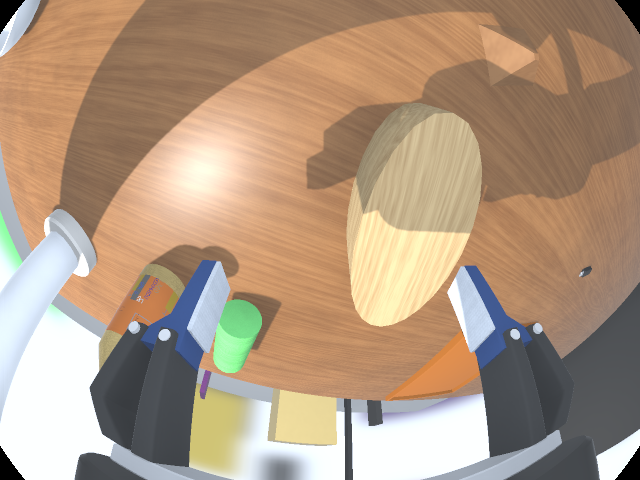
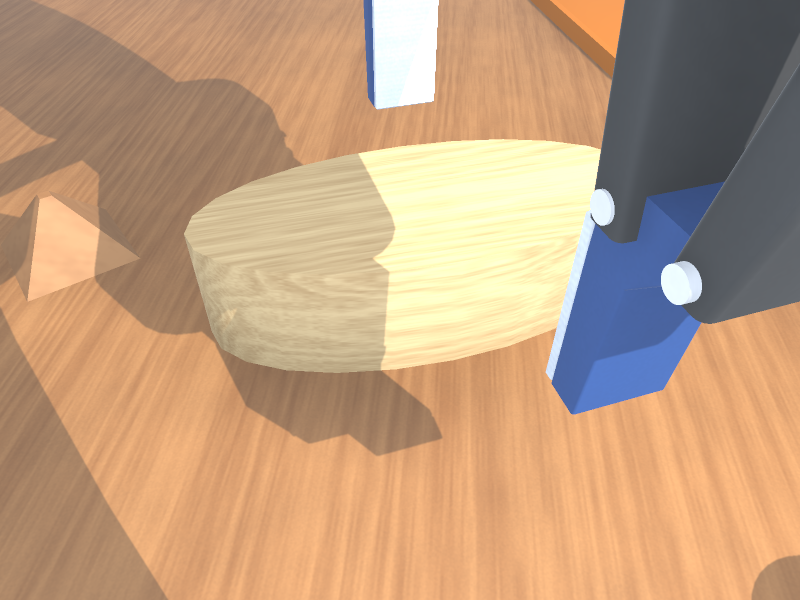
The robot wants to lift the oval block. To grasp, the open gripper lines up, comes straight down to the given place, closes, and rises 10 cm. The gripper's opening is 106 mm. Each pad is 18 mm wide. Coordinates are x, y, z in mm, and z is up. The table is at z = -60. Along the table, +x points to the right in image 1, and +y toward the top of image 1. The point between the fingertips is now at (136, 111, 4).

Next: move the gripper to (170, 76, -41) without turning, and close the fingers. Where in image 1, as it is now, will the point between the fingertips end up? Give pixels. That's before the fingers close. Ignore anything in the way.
(385, 267)

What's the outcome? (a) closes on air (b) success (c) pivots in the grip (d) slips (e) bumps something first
b

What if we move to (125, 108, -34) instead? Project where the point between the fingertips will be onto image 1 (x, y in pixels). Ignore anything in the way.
(319, 234)

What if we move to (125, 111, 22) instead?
(317, 314)

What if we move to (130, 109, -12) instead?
(330, 259)

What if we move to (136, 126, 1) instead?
(347, 248)
